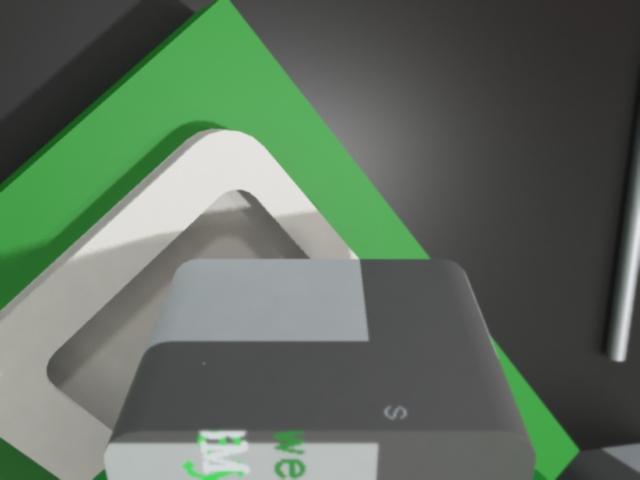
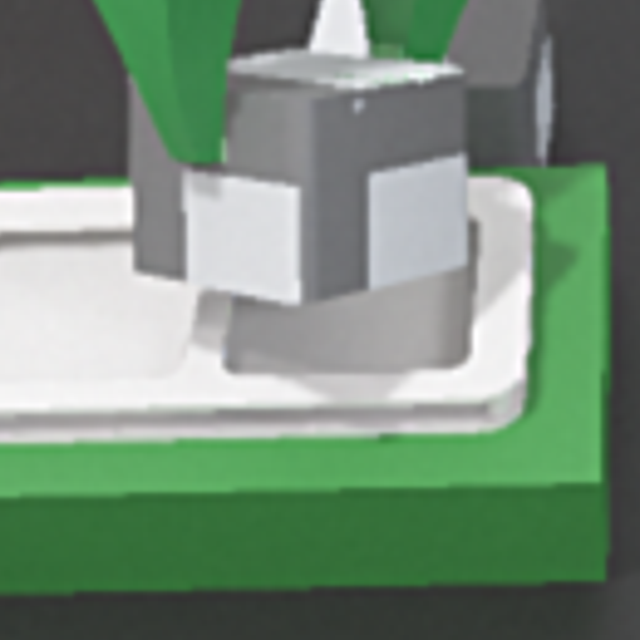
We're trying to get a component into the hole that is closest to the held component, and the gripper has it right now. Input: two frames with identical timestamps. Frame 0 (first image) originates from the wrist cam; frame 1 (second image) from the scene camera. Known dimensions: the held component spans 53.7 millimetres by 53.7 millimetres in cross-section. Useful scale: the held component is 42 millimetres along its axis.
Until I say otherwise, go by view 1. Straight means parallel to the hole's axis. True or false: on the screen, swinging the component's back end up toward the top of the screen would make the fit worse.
False
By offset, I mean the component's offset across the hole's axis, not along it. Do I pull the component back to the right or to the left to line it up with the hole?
left
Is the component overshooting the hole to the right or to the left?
right
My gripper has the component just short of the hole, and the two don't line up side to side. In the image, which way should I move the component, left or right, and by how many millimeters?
Left, 14.0 mm
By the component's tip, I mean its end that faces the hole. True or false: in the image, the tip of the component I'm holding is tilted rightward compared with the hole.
True
